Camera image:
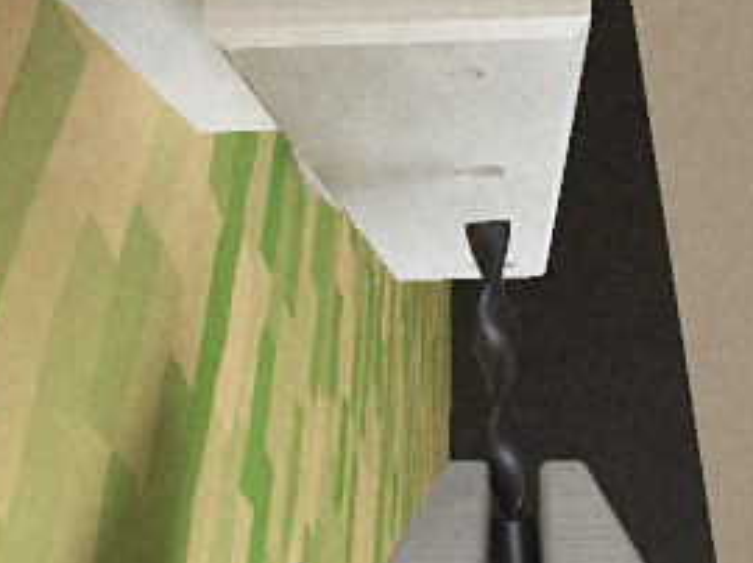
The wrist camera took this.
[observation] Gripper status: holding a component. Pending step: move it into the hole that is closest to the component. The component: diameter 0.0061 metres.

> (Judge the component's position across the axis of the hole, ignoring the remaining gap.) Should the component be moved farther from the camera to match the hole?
Yes

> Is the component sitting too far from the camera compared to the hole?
No

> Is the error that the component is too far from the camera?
No

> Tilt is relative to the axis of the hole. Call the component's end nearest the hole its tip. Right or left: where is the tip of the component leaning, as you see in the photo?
left

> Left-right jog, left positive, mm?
0.9 mm

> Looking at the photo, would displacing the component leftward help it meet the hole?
Yes
